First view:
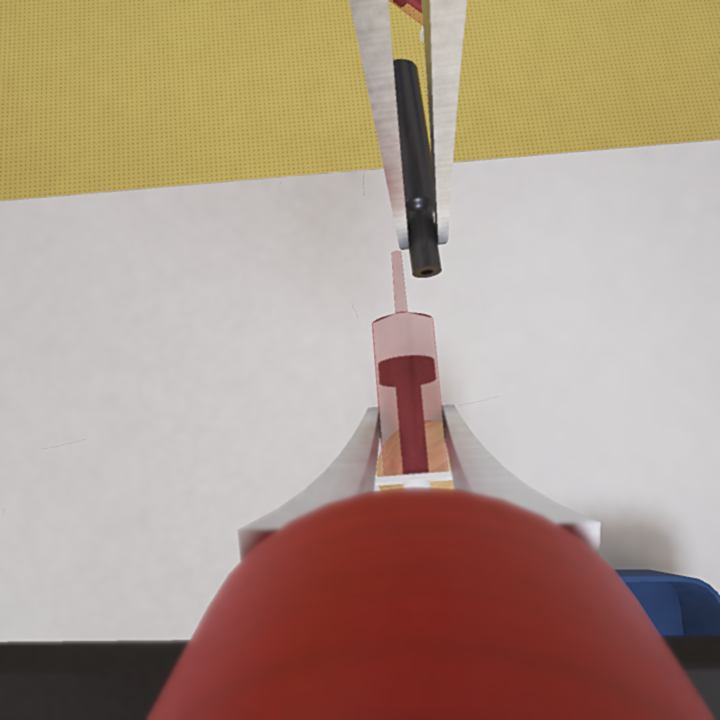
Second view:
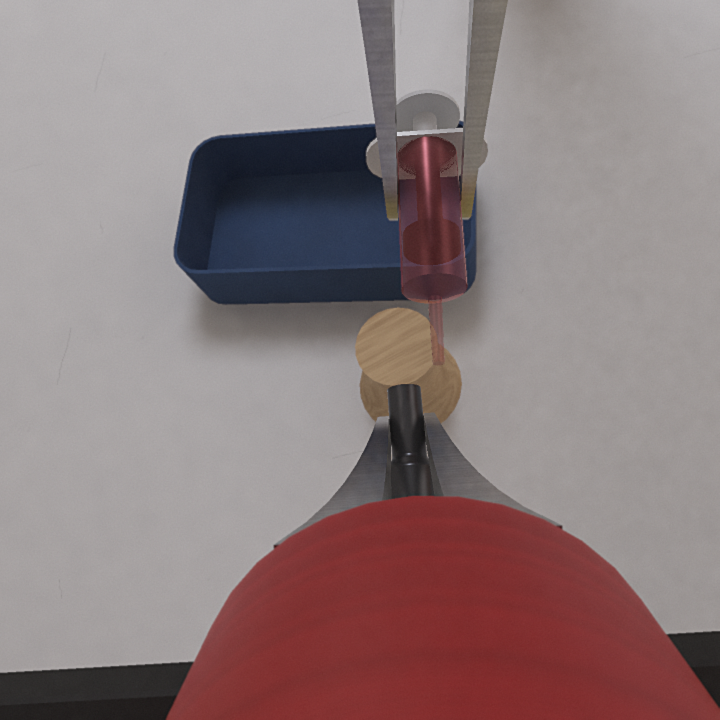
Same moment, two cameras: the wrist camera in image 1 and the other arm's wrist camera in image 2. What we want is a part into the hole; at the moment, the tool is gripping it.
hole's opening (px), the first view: [427, 272]
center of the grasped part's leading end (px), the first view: [396, 252]
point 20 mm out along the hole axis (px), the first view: [434, 325]
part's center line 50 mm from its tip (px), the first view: [409, 405]
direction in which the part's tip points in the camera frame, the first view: [-0.07, -0.97, 0.23]
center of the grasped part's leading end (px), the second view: [438, 363]
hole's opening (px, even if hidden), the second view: [403, 389]
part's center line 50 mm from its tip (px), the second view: [429, 213]
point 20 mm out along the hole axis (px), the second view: [399, 331]
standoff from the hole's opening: 0 mm
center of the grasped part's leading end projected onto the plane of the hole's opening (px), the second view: [438, 364]
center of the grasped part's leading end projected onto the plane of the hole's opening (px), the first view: [396, 252]

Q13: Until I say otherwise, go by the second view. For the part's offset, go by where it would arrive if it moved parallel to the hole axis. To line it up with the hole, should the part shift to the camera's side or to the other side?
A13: the other side

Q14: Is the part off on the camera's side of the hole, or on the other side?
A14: the camera's side

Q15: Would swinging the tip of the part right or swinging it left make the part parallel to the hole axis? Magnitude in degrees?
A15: right, 2°
